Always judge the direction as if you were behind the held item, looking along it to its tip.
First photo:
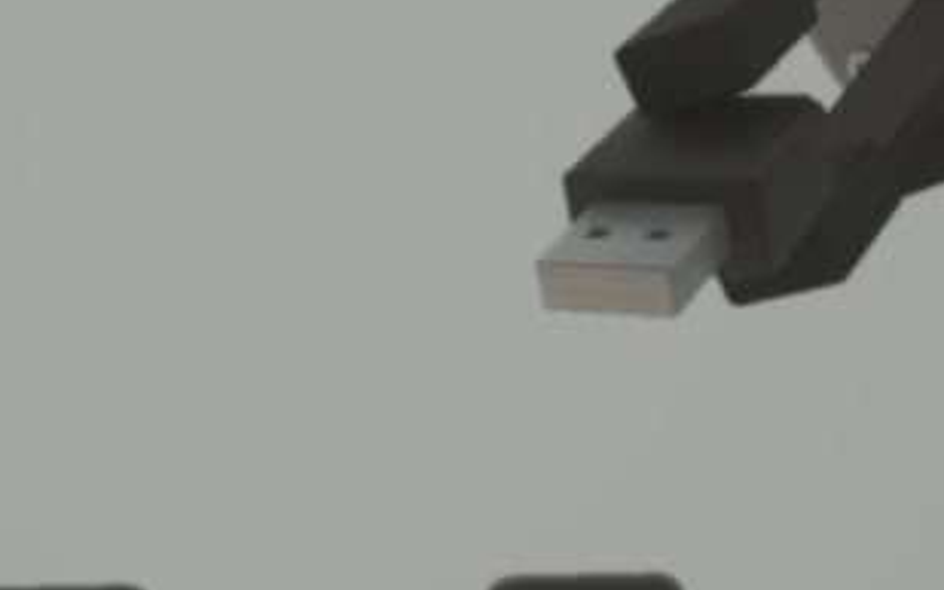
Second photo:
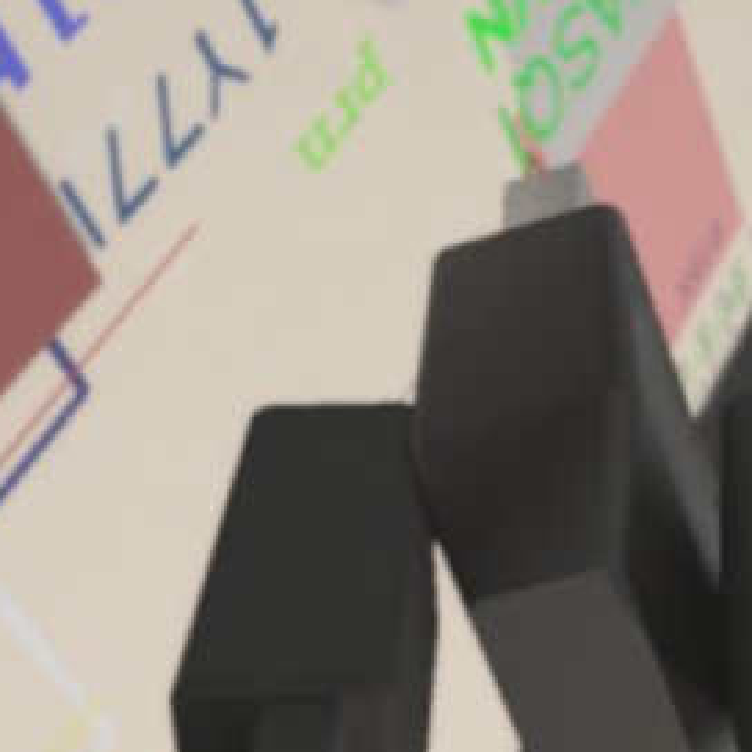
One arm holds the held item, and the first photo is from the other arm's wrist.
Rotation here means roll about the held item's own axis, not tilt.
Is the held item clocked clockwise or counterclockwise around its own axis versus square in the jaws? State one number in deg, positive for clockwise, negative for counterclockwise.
-16.4
